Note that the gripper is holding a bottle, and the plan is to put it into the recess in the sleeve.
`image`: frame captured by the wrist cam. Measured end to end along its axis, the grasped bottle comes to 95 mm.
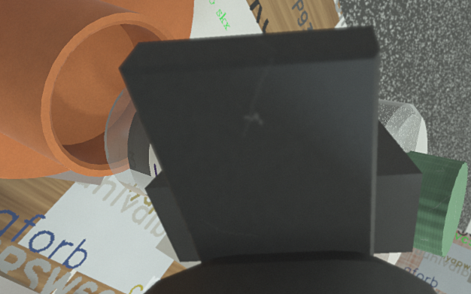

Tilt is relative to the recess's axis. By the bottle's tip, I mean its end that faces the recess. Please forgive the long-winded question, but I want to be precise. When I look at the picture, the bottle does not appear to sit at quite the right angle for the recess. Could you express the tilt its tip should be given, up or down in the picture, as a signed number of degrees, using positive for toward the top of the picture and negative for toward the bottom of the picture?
+7°
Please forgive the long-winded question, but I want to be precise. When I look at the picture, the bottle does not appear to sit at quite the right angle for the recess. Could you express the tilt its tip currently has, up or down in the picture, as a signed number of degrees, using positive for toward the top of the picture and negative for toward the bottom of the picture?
-7°
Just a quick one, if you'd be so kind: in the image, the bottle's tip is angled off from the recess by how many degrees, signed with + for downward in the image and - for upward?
+7°
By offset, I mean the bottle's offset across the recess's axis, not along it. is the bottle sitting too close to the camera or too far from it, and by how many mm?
too far from the camera, 8 mm
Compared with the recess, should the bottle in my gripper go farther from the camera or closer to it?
It should go closer to the camera.
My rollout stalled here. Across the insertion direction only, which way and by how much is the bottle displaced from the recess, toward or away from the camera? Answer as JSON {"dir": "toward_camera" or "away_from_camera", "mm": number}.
{"dir": "away_from_camera", "mm": 8}
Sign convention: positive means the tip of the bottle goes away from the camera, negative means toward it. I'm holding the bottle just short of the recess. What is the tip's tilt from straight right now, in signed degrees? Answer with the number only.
11
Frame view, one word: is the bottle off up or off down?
down
